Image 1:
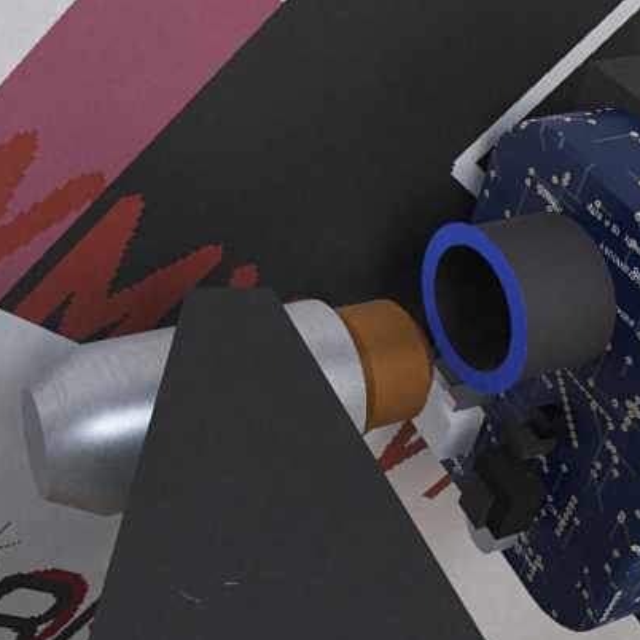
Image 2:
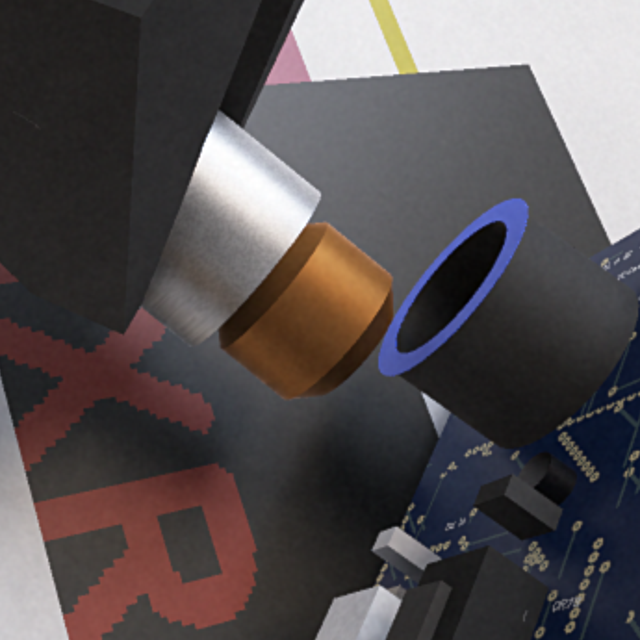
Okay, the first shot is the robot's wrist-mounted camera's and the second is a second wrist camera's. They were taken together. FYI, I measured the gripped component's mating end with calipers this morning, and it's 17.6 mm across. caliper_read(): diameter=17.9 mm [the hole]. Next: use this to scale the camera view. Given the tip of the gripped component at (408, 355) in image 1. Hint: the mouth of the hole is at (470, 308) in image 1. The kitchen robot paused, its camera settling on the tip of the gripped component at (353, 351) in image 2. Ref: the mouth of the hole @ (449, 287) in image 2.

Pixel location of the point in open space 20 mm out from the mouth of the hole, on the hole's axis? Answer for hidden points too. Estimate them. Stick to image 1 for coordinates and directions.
(341, 338)
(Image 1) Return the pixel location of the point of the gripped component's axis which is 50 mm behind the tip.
(75, 433)
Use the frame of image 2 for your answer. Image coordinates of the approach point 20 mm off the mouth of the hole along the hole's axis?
(301, 182)
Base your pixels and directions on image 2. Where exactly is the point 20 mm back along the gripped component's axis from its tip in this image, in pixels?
(210, 235)
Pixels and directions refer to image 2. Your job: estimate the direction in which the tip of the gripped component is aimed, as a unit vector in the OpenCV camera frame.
[0.78, 0.63, 0.02]
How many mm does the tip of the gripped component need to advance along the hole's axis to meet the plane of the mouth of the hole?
5.0 mm
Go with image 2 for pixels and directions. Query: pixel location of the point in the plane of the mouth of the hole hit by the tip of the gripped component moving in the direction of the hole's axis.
(391, 378)
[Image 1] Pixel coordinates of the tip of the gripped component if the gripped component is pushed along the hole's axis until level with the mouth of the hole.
(437, 348)
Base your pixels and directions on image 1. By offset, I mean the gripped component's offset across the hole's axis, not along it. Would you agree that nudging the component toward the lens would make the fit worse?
No
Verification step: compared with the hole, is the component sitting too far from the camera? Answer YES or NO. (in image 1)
YES
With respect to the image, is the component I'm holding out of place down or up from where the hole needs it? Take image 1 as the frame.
down
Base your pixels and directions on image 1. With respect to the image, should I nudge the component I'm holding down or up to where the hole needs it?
up
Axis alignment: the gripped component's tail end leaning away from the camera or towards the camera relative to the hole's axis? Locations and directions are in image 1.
towards
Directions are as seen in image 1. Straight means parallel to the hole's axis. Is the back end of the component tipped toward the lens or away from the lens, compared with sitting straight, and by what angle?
Toward the lens, 4°
